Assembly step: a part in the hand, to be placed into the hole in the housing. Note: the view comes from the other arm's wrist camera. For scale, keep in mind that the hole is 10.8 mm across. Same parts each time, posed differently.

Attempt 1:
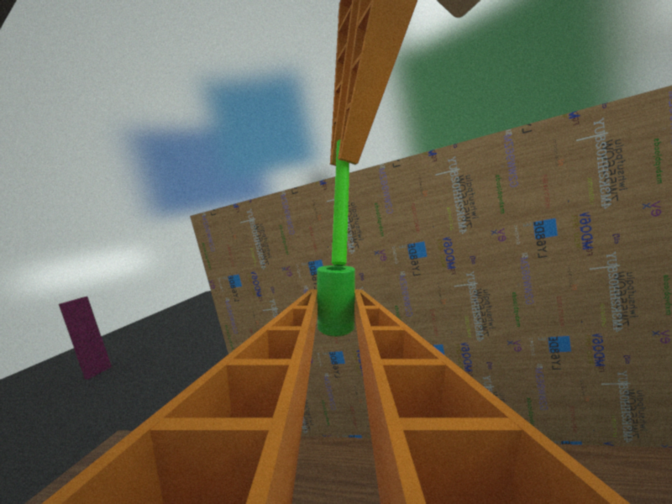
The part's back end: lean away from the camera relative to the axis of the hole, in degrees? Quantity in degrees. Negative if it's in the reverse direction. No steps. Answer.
21
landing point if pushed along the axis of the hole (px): (338, 267)

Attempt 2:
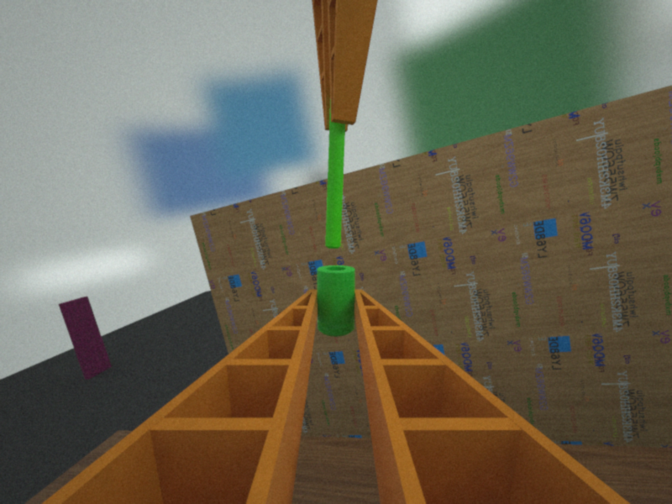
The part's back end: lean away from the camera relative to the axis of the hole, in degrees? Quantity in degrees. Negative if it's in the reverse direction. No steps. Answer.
0
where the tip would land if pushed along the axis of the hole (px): (332, 267)

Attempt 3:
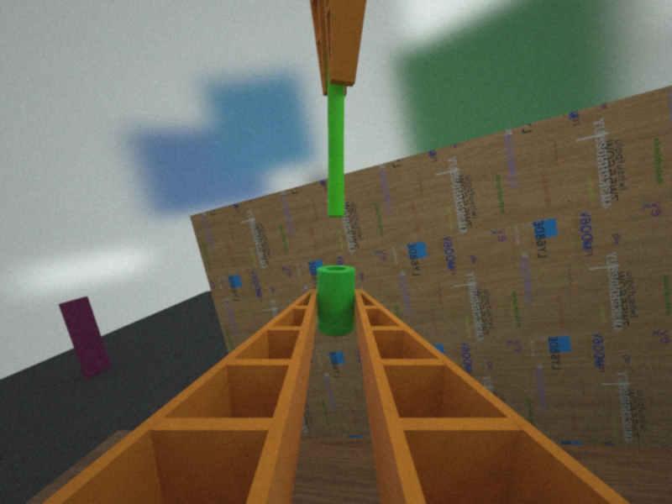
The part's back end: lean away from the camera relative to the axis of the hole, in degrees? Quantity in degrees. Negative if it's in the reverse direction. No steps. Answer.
0
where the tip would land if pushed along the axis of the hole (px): (336, 268)

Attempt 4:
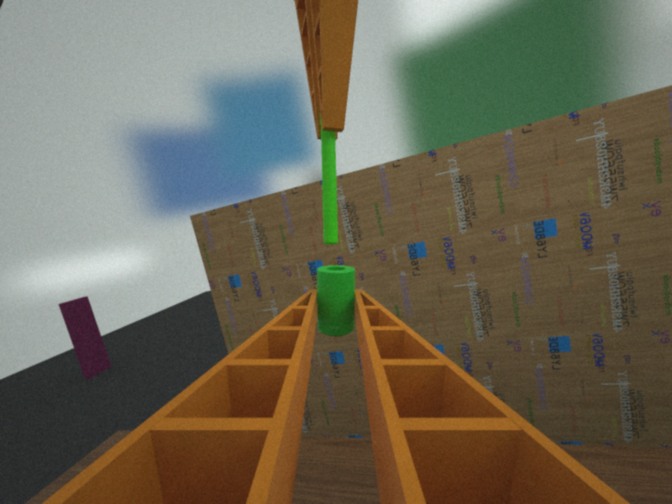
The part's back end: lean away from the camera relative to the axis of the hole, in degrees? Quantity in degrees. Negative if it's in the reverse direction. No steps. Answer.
6
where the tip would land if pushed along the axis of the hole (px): (330, 264)

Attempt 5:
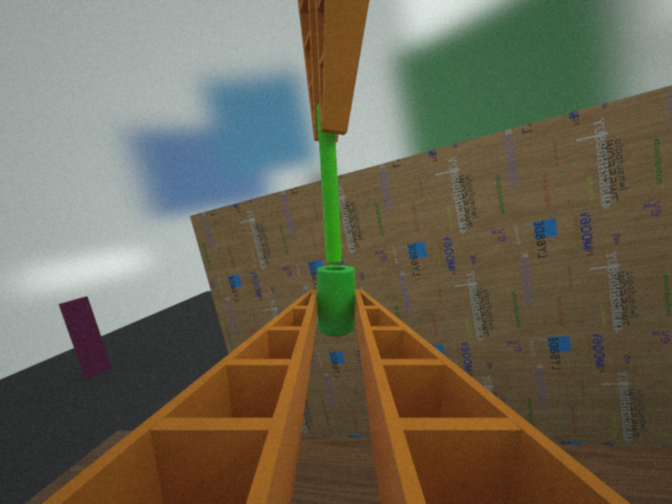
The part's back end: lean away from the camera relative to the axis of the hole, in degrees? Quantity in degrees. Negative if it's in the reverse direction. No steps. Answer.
-5
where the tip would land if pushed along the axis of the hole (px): (334, 268)

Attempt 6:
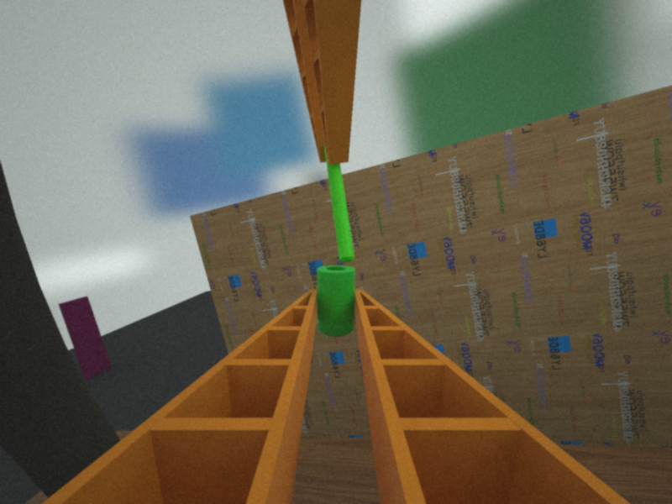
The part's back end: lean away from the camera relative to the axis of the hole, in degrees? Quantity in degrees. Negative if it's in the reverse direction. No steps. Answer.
24
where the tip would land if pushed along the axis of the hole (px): (347, 268)
